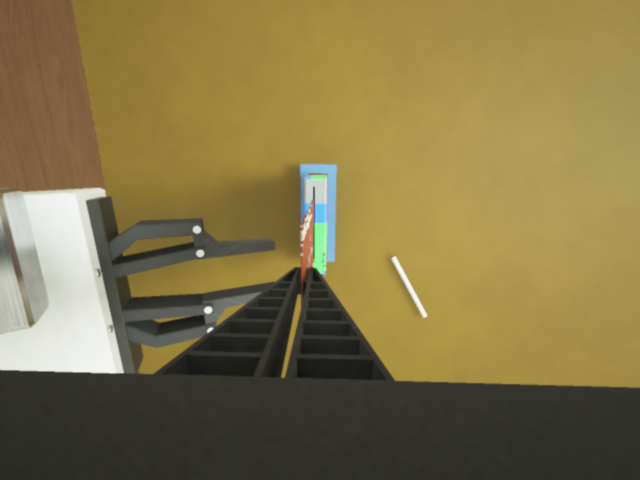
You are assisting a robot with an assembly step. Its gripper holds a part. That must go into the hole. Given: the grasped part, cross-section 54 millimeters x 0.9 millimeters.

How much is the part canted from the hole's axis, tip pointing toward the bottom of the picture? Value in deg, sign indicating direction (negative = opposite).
0

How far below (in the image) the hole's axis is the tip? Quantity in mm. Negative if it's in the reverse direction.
+7.4

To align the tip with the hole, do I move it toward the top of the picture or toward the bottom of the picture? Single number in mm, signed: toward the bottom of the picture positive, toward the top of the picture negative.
-7.4

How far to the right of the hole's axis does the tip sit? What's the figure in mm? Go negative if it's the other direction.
-0.2

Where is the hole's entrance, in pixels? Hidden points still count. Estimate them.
(313, 225)

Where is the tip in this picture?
(313, 238)

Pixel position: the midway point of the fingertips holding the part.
(305, 273)

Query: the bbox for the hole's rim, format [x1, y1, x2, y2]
[312, 187, 315, 261]

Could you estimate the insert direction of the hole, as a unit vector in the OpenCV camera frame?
[0.03, -0.25, 0.97]

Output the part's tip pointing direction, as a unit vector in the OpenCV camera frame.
[0.03, -0.25, 0.97]

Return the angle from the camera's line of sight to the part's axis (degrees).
15

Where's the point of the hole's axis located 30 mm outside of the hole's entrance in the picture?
(311, 236)

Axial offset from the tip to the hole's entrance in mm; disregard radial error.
Can't tell exactly when looking along the axis: probably 0 to 22 mm. A side view would settle it.

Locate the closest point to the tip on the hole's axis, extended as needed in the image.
(313, 228)

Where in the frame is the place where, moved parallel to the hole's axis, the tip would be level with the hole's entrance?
(313, 236)

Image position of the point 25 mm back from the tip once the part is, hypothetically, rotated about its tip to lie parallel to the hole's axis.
(310, 248)
